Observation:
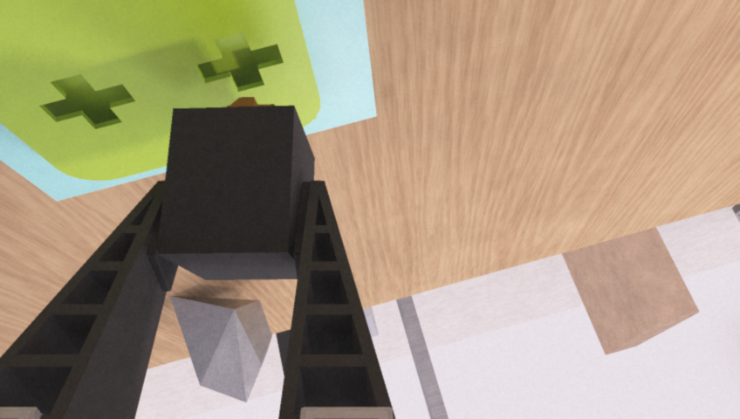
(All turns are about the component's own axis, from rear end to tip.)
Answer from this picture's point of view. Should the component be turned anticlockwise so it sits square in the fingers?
no
